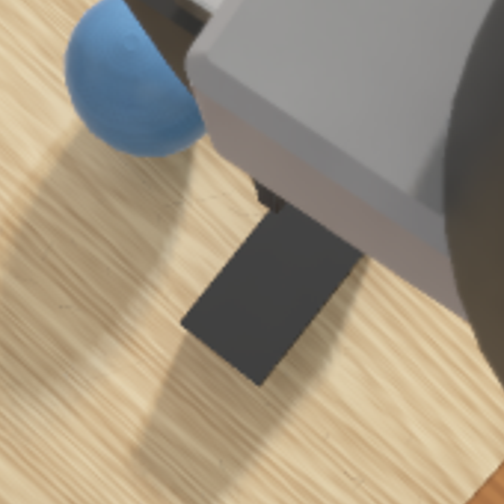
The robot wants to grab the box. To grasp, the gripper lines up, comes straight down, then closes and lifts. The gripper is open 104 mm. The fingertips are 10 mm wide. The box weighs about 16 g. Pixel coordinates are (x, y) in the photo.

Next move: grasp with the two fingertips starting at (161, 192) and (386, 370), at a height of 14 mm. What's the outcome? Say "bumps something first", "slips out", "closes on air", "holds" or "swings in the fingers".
holds
